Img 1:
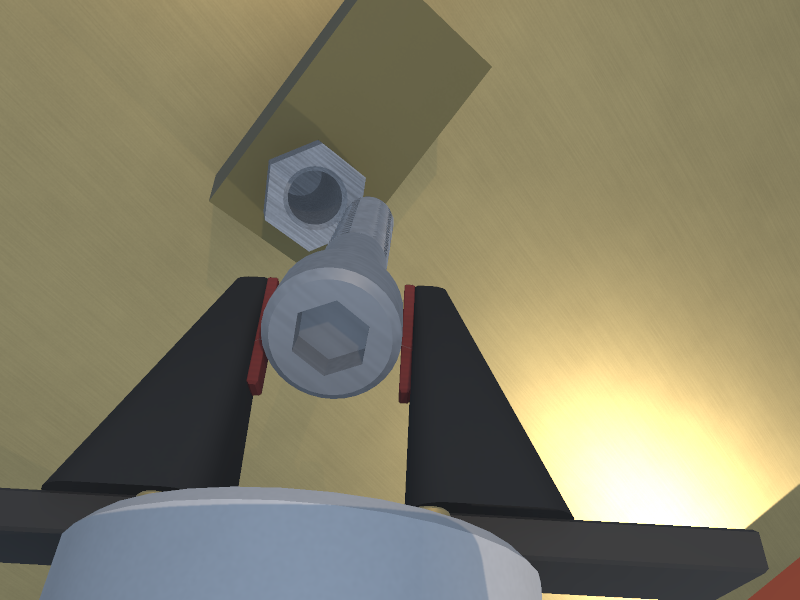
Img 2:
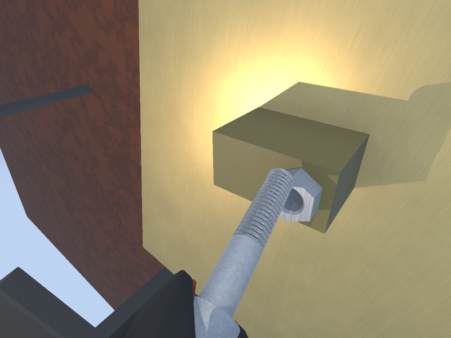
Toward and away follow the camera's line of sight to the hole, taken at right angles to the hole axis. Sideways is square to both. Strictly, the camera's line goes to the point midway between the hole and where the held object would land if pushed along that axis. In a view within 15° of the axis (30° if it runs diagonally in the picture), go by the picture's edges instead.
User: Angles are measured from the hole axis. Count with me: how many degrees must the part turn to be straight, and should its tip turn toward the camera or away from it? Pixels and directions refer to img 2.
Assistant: 4.9 degrees, away from the camera.
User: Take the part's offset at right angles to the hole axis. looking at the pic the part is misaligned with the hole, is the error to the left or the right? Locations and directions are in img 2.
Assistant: to the left
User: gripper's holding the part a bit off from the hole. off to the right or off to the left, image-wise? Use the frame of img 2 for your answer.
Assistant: to the left
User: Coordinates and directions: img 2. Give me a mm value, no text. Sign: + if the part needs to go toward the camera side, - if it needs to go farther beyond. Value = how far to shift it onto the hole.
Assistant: -12.2
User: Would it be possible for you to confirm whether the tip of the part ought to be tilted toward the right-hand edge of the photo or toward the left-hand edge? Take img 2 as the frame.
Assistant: It ought to be tilted toward the right-hand edge.
